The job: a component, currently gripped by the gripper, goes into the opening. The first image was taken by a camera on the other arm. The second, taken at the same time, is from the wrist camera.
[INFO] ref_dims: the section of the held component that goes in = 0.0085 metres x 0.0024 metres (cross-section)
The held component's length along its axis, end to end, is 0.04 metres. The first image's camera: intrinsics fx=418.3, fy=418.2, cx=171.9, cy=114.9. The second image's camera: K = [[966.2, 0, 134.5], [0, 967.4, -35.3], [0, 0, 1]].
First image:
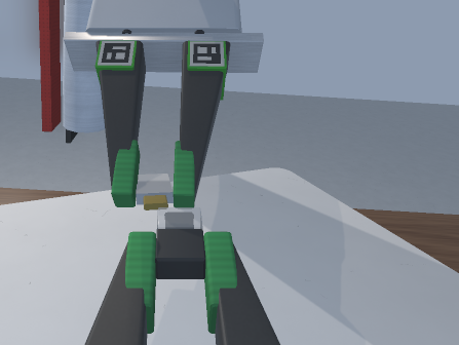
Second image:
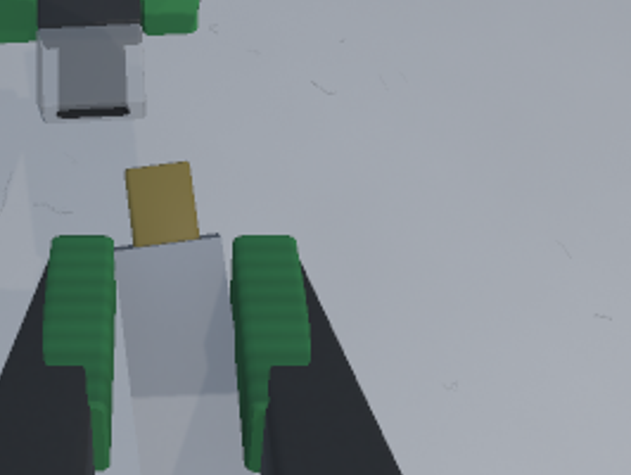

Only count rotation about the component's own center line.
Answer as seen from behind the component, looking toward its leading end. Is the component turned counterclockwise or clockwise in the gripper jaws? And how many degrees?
2 deg clockwise
